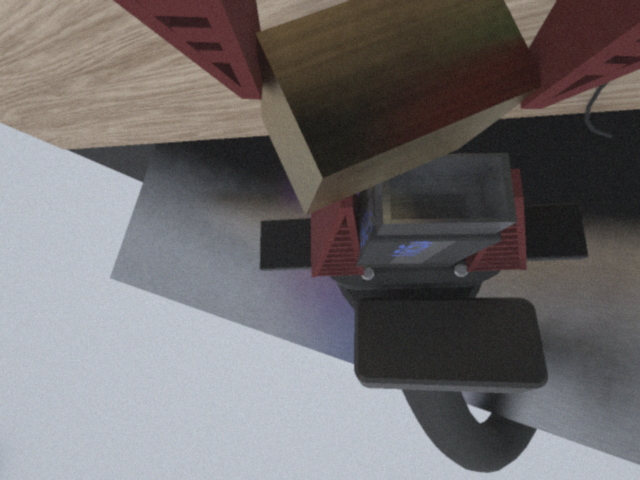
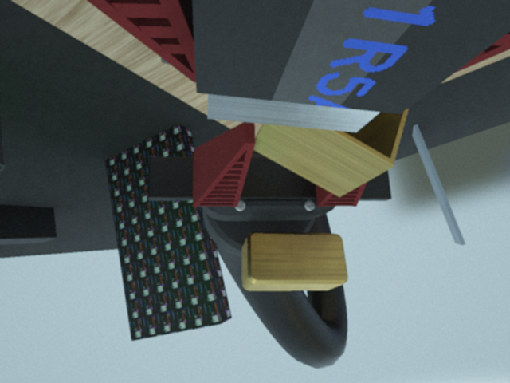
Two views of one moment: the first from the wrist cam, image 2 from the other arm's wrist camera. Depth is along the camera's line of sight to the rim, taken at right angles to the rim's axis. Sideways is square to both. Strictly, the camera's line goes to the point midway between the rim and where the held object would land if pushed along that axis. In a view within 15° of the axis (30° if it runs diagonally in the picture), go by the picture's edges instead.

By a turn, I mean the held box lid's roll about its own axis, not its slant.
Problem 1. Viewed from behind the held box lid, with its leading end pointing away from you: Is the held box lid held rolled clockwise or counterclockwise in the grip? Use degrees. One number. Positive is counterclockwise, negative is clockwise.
27
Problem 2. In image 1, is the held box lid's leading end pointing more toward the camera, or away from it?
Away
